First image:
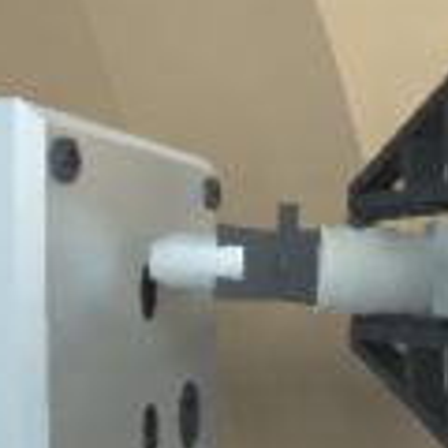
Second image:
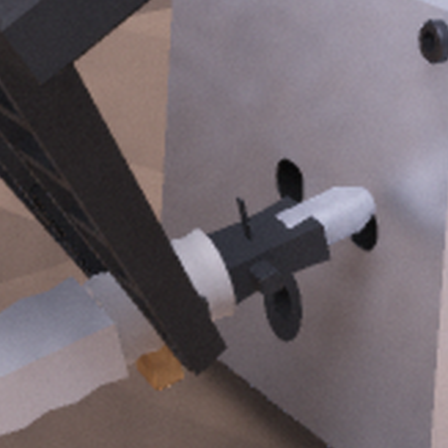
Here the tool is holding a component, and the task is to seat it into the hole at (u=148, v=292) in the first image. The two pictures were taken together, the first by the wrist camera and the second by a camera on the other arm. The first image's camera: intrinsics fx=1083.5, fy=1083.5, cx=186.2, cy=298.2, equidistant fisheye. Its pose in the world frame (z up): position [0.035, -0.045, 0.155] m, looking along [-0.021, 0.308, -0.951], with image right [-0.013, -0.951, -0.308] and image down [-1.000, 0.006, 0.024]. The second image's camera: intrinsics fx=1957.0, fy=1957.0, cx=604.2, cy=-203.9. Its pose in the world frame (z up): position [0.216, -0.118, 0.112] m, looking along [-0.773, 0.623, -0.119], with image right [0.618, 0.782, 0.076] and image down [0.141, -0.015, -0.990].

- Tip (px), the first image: [150, 259]
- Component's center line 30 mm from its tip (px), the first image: [411, 273]
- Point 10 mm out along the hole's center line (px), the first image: [230, 291]
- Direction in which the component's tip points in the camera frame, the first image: [-1.00, -0.05, 0.00]
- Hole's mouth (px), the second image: [361, 225]
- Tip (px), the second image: [366, 199]
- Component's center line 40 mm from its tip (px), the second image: [25, 360]
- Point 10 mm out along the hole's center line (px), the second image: [284, 239]
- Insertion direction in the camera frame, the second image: [0.78, -0.01, 0.62]
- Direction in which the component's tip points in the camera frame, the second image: [0.81, -0.30, 0.51]
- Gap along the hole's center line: 1.9 mm
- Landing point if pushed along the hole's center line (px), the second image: [381, 197]
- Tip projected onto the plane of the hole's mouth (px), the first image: [134, 259]
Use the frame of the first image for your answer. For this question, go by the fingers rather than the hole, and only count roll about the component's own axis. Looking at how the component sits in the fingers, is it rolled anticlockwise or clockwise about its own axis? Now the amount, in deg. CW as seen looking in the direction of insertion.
Clockwise, 3°
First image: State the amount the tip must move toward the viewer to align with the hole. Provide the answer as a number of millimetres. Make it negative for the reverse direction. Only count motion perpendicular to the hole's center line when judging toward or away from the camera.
-4.5
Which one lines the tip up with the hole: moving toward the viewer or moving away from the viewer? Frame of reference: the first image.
Away
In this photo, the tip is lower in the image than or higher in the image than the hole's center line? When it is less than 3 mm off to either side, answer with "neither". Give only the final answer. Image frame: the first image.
Higher
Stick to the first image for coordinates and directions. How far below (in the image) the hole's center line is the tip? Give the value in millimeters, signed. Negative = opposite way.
-3.8
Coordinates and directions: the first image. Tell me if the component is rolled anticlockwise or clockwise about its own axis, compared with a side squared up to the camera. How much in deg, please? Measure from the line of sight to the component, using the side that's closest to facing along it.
Hard to tell from this view: somewhere between 25° clockwise and 7° anticlockwise. A closer look or another angle would help.
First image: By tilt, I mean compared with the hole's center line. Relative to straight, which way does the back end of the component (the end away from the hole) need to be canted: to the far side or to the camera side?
Camera side
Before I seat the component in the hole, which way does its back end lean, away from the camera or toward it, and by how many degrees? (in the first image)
Away from the camera, by 18 degrees.
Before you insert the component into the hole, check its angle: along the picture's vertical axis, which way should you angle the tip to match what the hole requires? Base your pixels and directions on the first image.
Down
